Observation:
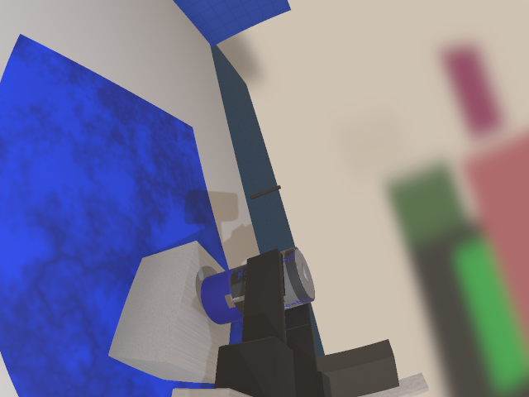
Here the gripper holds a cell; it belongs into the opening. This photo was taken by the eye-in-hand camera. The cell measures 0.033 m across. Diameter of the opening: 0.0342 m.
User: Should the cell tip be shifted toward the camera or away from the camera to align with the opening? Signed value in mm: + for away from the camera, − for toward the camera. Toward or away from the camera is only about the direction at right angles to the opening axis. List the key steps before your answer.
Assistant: Tip at x=216, y=300, opening at x=211, y=290
Gap along the axis ≈ 3.2 mm
Pushed straight in, it lands at x=212, y=300
Its miss has a component of 1.8 px toward the camera
Scale that way ≈ 0.84 px/mm
Offset = 1.8 / 0.84 = 2.1 mm
Answer: 2.1
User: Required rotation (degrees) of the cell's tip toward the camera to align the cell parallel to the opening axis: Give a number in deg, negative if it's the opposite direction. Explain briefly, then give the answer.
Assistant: If it were straight, the cell would be seen about 57° from end-on
It's seen about 57° from end-on
Its rear end leans 57 - 57 = 0°
Answer: 0
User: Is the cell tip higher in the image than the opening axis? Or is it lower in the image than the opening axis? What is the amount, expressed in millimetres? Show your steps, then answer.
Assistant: Tip at x=216, y=300, opening at x=211, y=290
Gap along the axis ≈ 3.2 mm
Pushed straight in, it lands at x=212, y=300
Its miss has a component of 10.5 px down in the image
Scale that way ≈ 1.49 px/mm
Offset = 10.5 / 1.49 = 7.0 mm
Answer: lower, 7.0 mm
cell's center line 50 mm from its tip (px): x=287, y=279
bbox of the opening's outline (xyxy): [195, 265, 225, 315]
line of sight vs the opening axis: 56°
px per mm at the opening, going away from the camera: 0.8
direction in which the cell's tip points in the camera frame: [-0.89, 0.39, 0.25]
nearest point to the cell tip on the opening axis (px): x=215, y=289
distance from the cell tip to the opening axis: 7.3 mm
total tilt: 3°
